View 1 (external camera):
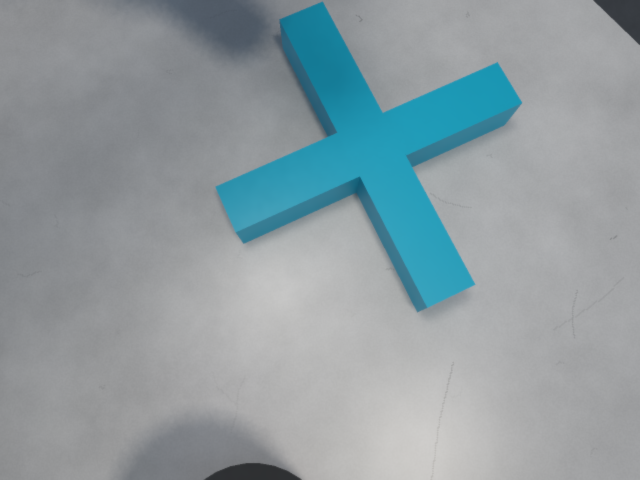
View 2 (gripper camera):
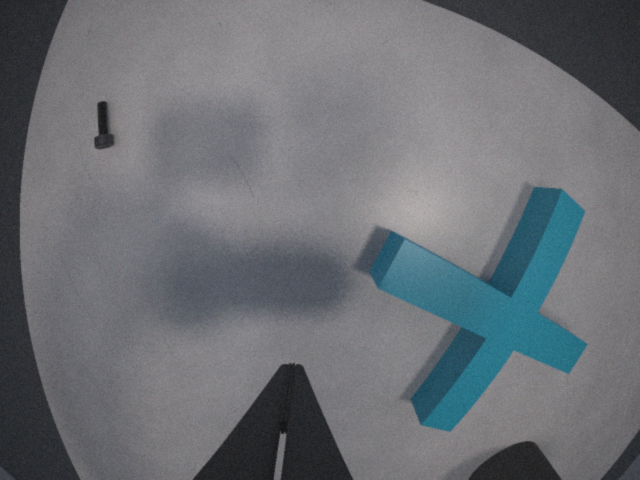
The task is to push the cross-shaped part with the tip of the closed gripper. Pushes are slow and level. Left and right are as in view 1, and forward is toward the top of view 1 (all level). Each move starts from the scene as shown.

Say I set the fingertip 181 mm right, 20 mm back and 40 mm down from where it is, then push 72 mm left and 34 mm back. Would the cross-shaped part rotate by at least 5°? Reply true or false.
false

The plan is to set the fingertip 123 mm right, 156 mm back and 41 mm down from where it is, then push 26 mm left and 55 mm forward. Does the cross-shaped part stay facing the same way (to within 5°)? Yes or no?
Yes

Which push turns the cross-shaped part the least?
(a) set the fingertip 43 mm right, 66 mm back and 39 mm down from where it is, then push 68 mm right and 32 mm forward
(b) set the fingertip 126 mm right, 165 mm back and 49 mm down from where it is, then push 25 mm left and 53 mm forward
(b)

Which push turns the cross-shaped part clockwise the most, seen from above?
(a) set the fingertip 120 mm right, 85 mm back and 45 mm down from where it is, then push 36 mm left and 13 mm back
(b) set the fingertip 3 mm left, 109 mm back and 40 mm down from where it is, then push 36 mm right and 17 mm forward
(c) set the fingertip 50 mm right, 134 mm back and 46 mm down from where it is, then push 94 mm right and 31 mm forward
(a)

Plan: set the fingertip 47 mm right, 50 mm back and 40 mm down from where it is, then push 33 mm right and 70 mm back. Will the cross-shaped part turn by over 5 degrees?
Yes.

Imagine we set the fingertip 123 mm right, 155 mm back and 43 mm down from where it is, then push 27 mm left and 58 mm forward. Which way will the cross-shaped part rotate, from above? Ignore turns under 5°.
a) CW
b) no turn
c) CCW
b
